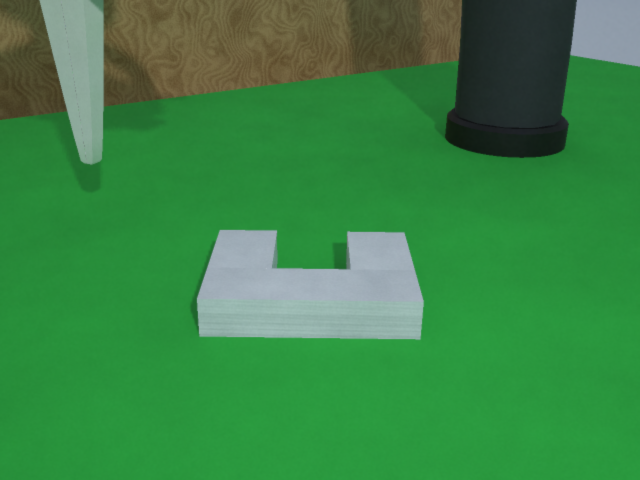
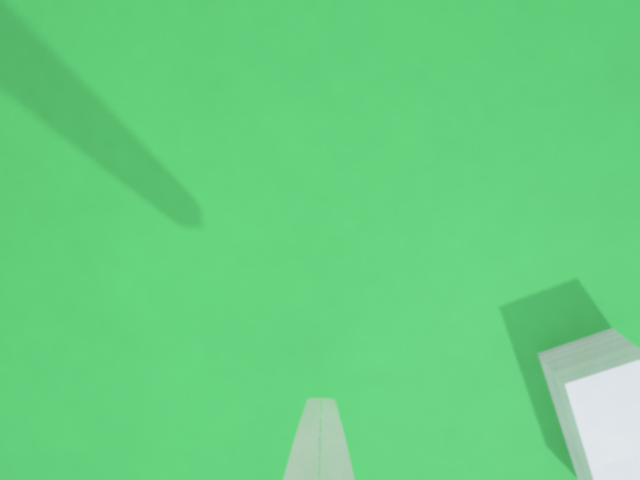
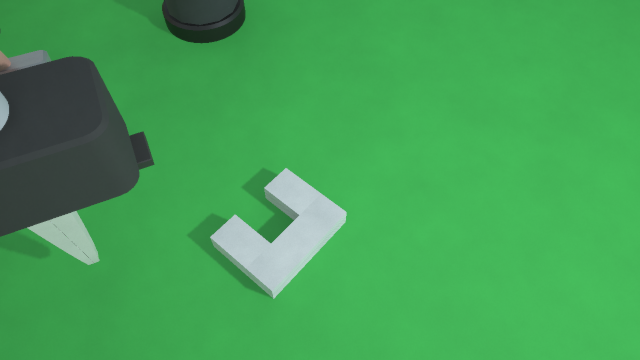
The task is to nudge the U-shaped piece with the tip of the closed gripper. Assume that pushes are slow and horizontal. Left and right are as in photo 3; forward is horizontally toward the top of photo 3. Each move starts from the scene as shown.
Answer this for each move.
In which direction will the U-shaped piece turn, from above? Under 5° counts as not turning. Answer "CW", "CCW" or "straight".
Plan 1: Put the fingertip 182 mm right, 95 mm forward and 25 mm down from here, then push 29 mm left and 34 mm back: straight
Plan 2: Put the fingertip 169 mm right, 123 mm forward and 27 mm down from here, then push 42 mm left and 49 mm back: CCW
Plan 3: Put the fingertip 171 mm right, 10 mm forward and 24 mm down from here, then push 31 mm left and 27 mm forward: CCW
